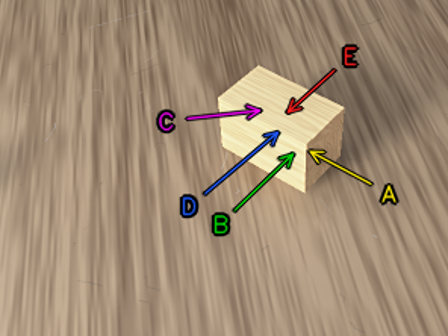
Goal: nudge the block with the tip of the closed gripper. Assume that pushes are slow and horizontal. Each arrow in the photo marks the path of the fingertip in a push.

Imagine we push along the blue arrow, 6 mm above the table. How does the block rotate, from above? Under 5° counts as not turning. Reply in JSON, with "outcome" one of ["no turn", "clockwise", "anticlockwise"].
{"outcome": "clockwise"}
